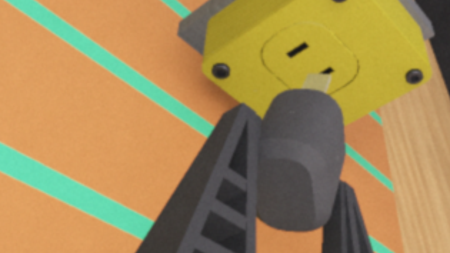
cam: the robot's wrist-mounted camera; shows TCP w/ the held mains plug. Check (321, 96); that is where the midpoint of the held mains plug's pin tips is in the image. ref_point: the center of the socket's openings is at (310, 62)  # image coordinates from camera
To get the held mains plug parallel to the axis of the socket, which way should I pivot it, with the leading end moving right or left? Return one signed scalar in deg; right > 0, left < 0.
-13

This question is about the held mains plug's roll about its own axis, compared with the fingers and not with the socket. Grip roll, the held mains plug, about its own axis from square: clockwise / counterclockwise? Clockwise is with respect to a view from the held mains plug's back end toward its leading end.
Clockwise

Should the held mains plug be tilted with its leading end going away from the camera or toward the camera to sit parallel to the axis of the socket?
Toward

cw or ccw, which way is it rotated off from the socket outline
cw

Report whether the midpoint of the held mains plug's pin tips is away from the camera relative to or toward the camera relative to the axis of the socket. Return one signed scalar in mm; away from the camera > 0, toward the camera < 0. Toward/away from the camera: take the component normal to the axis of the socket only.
-3.3

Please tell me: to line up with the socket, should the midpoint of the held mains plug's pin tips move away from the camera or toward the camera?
Away
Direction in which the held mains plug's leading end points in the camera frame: [0.19, -0.52, 0.83]
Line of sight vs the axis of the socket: 42 degrees
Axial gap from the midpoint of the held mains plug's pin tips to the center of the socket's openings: 18.1 mm
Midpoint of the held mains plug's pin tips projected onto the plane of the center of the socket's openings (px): (318, 53)
